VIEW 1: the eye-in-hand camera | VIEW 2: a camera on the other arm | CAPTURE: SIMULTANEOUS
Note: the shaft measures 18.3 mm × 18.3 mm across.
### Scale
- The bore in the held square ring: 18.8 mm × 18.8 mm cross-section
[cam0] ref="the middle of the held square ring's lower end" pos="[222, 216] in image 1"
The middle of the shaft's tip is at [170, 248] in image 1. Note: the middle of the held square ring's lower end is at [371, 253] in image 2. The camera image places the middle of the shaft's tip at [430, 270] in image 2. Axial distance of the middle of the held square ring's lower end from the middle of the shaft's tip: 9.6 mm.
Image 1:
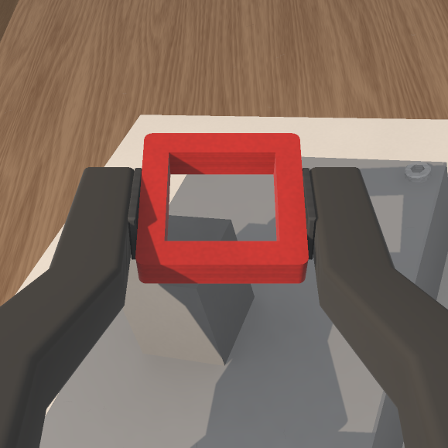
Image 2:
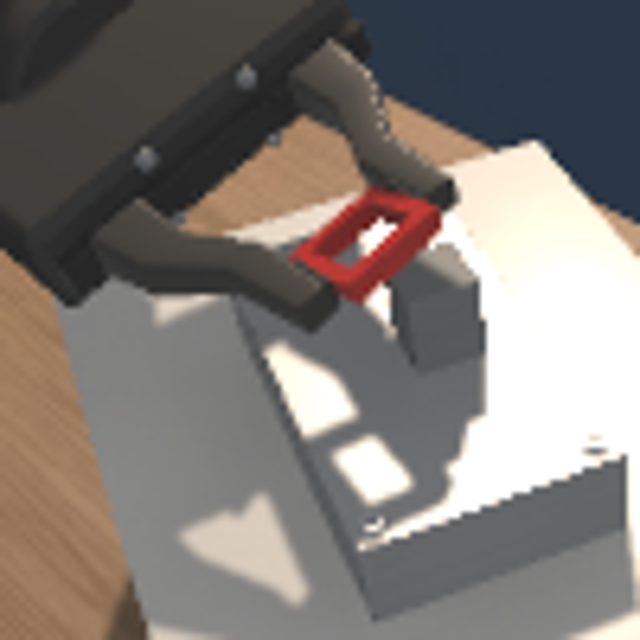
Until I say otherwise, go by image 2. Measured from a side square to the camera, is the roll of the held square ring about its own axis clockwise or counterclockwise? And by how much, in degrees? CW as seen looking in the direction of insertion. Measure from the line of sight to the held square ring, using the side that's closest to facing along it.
20 degrees counterclockwise
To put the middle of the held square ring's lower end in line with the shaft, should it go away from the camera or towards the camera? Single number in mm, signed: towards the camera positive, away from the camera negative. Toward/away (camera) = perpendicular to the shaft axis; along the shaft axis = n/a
-3.1
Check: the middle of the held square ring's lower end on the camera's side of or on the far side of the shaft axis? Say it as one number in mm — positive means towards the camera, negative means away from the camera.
+3.1
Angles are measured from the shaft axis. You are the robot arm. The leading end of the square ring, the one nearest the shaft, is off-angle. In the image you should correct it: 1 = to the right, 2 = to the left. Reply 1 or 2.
2
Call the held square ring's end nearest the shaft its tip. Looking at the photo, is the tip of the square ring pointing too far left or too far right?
It's pointing too far right.
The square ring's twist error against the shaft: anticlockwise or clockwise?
The twist error is anticlockwise.
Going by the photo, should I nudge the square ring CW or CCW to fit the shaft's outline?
Nudge it 19° CW.
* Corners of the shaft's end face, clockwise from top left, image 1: [148, 213], [231, 219], [196, 288], [108, 278]
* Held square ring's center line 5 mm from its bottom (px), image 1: [222, 199]
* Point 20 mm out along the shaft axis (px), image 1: [139, 166]
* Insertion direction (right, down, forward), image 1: [0.23, 0.74, 0.63]
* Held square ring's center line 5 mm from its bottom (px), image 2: [361, 237]
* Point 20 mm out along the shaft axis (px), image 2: [420, 199]
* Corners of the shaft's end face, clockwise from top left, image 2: [381, 261], [452, 239], [480, 279], [406, 303]
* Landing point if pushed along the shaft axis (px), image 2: [377, 287]
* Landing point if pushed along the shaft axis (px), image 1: [234, 255]
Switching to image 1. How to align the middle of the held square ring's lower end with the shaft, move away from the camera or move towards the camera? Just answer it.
Away
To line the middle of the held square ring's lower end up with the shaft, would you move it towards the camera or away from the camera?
Away
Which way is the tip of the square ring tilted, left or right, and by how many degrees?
Left, 9 degrees
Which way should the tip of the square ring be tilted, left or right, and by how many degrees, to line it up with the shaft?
Right, 9 degrees
